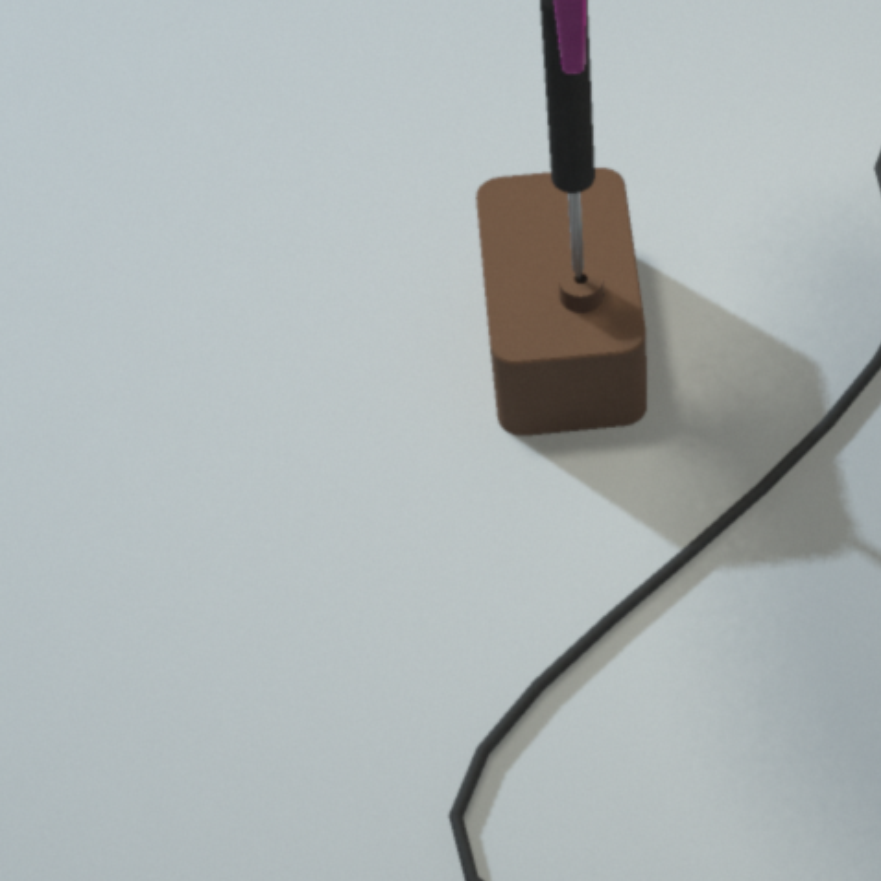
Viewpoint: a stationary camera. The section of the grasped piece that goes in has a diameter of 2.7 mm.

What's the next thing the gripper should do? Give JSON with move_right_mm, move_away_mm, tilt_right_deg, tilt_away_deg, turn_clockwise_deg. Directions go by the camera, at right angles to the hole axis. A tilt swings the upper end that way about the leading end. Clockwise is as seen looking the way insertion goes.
{"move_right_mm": 0.5, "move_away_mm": 0.0, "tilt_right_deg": 0, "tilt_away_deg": 0, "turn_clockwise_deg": 0}
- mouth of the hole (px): (580, 278)
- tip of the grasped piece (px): (578, 278)
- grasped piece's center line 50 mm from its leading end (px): (570, 125)
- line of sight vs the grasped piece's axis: 38°
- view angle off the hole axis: 38°

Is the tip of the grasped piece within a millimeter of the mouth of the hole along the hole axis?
yes
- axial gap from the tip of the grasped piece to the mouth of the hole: 0.2 mm
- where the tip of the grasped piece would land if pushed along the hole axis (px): (578, 278)
